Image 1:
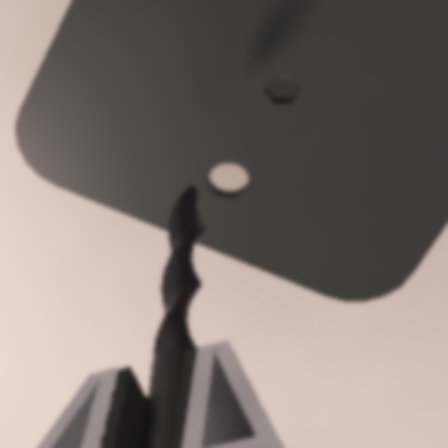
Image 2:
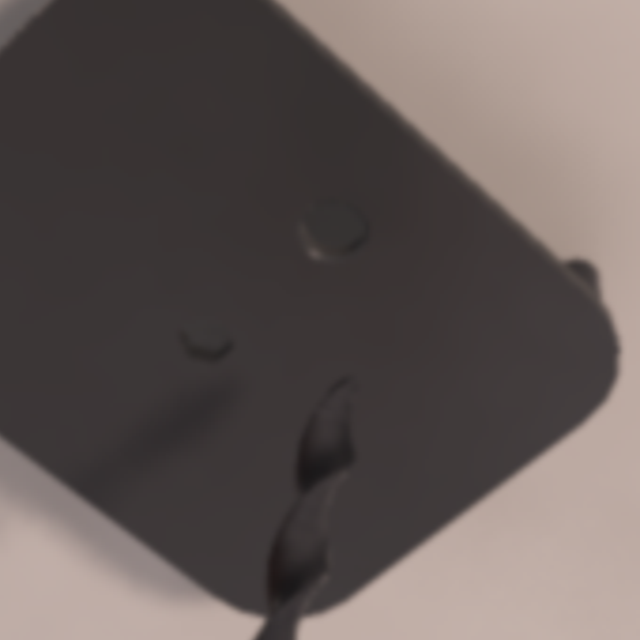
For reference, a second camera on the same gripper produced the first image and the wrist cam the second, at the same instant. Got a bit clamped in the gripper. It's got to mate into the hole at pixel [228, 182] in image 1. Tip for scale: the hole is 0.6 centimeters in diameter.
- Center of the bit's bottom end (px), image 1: (189, 200)
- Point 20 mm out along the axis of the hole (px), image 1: (219, 269)
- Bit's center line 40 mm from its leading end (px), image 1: (170, 410)
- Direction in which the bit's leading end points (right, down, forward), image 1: [-0.07, -0.32, 0.95]
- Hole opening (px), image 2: (333, 231)
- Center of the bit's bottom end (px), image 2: (341, 395)
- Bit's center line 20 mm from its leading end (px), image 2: (299, 565)
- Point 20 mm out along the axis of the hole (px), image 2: (310, 356)
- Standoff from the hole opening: 14 mm
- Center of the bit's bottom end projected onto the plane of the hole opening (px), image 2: (354, 303)
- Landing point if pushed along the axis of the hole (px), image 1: (198, 142)

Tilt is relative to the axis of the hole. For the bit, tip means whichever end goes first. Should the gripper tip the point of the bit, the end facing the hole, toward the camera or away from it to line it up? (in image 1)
Toward the camera

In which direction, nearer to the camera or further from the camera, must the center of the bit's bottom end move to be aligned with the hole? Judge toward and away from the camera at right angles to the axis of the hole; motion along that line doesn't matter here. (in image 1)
Further

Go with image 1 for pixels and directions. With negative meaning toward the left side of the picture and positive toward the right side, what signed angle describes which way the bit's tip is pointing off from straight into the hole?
-2.3°

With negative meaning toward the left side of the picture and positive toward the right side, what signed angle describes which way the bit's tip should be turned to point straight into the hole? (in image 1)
+2.3°

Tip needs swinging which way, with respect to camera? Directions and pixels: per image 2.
Away from the camera.

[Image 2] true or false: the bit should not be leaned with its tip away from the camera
false

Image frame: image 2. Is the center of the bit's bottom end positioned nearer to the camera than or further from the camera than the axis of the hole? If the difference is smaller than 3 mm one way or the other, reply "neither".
Further
